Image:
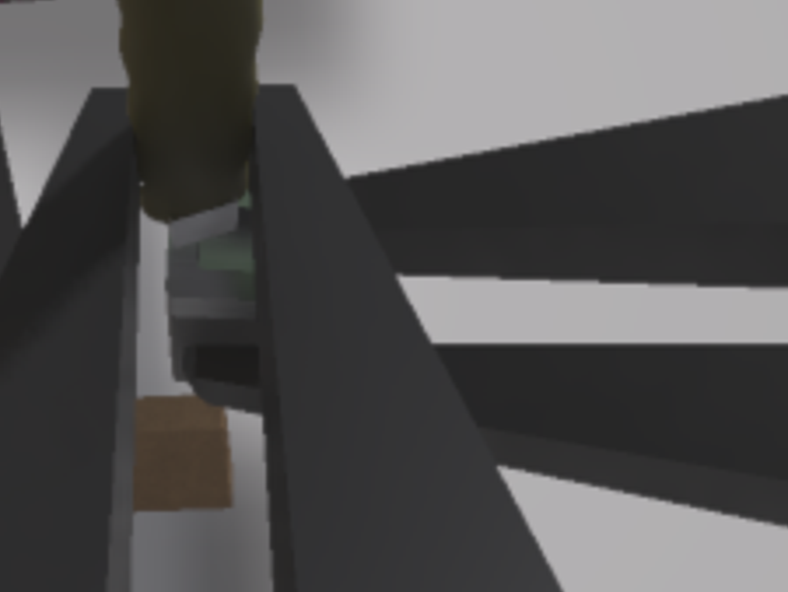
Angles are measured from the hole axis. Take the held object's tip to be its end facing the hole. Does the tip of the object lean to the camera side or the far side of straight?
It leans to the far side, by 2.1°.

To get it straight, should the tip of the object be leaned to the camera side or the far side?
Lean it 2.1° to the camera side.

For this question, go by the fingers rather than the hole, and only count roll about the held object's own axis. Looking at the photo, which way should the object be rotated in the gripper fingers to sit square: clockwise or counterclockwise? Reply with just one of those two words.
clockwise

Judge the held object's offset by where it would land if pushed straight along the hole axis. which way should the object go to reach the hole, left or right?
right

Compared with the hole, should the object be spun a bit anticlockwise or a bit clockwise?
clockwise

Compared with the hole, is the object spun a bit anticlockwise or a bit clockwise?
anticlockwise

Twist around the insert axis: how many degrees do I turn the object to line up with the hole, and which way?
20.5°, clockwise
